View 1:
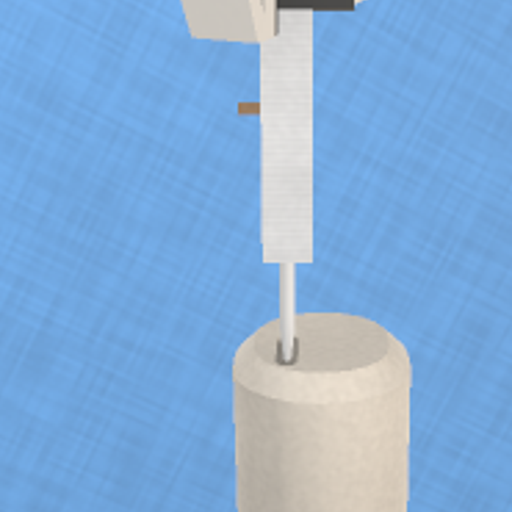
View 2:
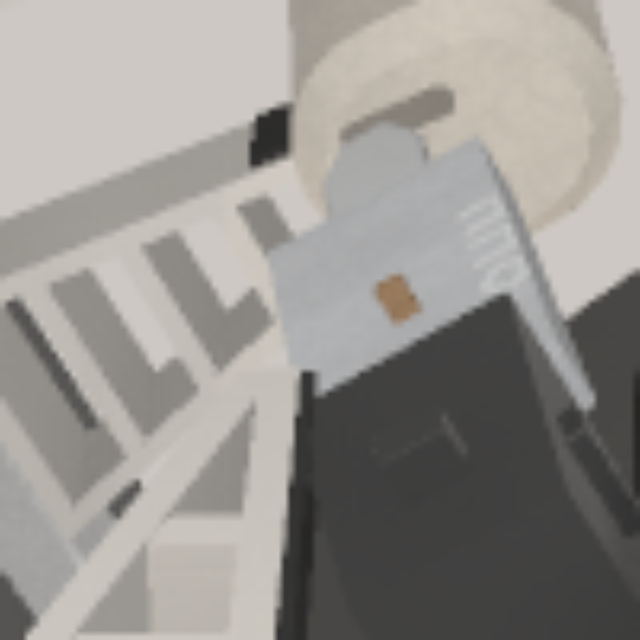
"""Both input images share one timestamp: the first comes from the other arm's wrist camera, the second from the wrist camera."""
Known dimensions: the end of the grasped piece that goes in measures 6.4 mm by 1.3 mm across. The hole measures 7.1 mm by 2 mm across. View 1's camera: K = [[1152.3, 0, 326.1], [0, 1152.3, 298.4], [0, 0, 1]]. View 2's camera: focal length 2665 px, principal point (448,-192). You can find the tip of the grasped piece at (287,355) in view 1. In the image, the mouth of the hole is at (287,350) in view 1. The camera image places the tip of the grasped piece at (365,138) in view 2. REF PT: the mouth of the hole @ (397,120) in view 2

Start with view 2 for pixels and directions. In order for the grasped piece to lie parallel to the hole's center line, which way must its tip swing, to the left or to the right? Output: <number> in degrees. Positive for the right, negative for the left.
6
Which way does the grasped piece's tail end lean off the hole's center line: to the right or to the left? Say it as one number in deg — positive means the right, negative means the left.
6
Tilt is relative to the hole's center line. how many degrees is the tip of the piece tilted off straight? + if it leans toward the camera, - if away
-2°
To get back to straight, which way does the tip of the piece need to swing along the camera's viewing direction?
Toward the camera
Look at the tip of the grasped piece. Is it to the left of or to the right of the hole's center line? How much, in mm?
2 mm left
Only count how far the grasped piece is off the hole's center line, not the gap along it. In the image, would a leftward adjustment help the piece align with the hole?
No
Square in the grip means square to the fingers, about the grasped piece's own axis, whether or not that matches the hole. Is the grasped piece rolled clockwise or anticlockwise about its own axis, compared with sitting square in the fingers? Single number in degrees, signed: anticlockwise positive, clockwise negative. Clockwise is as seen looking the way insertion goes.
28
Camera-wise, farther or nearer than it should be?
Farther
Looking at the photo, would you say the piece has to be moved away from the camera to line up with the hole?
No
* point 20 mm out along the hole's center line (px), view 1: (284,137)
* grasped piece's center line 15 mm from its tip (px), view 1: (286,191)
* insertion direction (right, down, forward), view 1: [0.00, 0.94, 0.34]
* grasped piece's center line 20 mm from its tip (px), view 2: (420,321)
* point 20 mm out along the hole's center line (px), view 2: (415,318)
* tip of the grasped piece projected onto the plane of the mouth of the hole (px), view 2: (364,135)
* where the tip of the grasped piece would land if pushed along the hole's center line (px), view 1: (287,358)
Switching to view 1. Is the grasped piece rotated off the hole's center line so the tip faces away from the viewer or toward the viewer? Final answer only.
toward
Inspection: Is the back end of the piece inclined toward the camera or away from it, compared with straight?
The back end is inclined 6° away from the camera.
